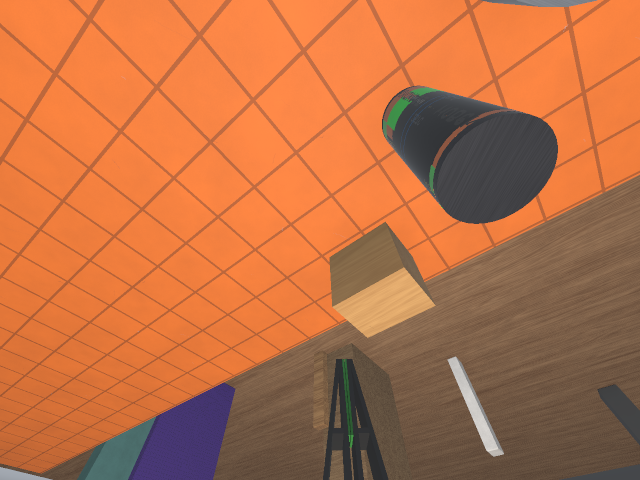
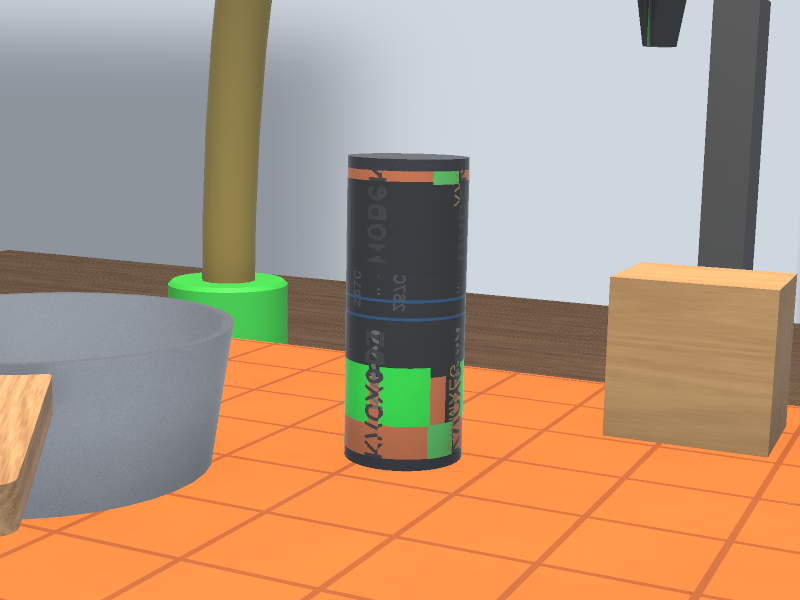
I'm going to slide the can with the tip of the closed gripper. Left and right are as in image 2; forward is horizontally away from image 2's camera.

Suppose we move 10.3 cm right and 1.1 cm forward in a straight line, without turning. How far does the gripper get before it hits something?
All the way
